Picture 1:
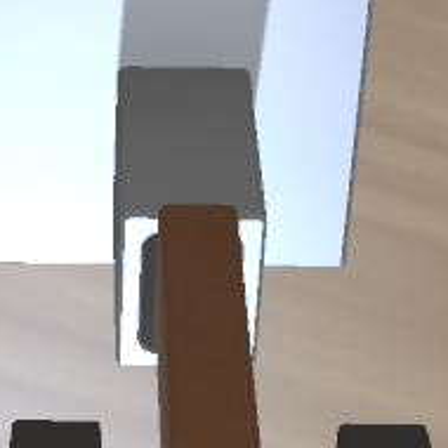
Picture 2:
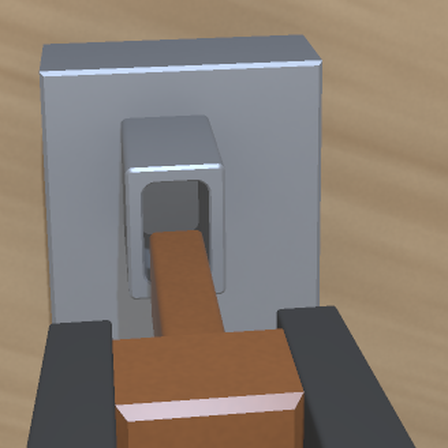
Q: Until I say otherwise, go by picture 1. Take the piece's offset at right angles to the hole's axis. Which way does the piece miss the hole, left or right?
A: right
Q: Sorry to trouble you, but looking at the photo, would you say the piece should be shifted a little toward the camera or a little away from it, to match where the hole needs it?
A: away
